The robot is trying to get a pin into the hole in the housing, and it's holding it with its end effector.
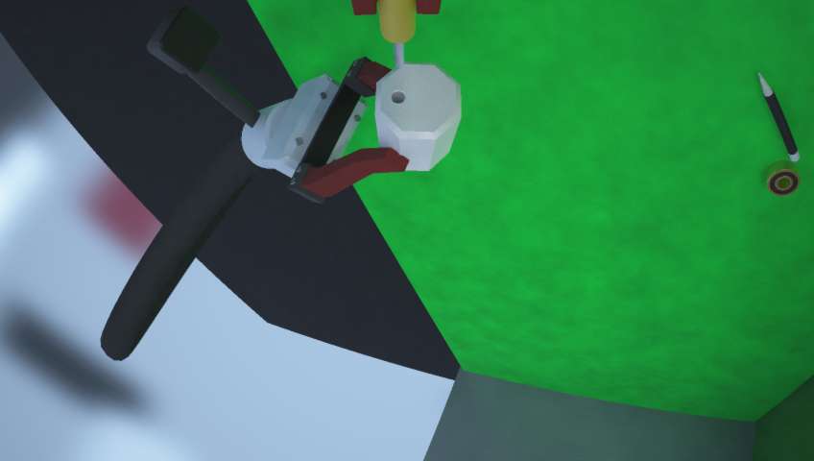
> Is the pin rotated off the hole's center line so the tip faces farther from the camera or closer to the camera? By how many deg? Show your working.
If it were straight, the pin would be seen about 29° from end-on
It's seen about 25° from end-on
Its back end leans 29 - 25 = 4° closer to the camera, so its tip points farther from the camera
Answer: Farther, 4°

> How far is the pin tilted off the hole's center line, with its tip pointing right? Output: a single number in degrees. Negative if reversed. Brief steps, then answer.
Tip at (399, 69)
30 mm back along its center line: (398, 32)
If it were straight, that would be at (399, 27)
The difference has a component of 1.4 px left
At about 3.03 px/mm, that's 1.4 / 3.03 = 0.5 mm
Its back end leans asin(0.5 / 30) = 1° that way, so its tip points right
Answer: 1

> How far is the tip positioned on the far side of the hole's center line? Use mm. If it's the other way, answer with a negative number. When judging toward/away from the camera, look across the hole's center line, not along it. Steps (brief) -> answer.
Tip at (399, 69), hole at (398, 96)
Gap along the axis ≈ 11.4 mm
Pushed straight in, it lands at (399, 82)
Its miss has a component of 14.6 px farther from the camera
Scale that way ≈ 2.14 px/mm
Offset = 14.6 / 2.14 = 6.8 mm
Answer: 6.8

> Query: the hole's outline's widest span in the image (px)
13 px

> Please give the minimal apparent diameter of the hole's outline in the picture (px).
12 px

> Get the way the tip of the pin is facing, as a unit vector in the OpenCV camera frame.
[0.00, 0.07, 1.00]

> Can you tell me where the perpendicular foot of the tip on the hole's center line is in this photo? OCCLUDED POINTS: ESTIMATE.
(398, 84)

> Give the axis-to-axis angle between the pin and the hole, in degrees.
4°
